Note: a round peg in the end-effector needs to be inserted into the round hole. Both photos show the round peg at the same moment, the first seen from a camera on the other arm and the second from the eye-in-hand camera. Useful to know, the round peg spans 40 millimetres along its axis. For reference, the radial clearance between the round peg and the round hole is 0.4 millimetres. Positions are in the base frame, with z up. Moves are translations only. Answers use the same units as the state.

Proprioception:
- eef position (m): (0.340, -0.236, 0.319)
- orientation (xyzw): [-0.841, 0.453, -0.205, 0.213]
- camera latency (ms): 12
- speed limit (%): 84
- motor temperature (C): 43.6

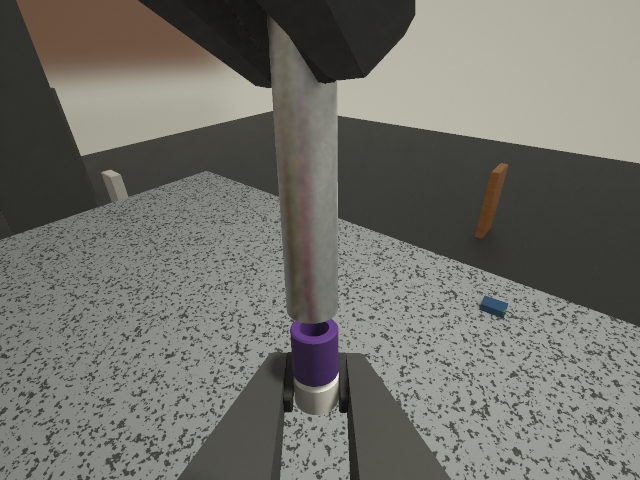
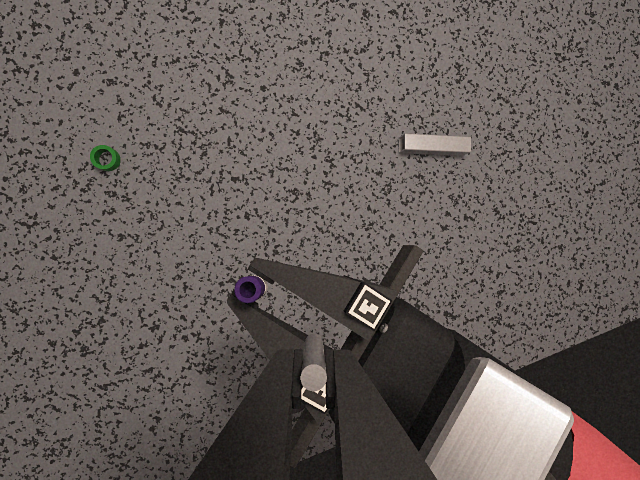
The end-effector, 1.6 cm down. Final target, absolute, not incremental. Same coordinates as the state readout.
(0.340, -0.236, 0.303)
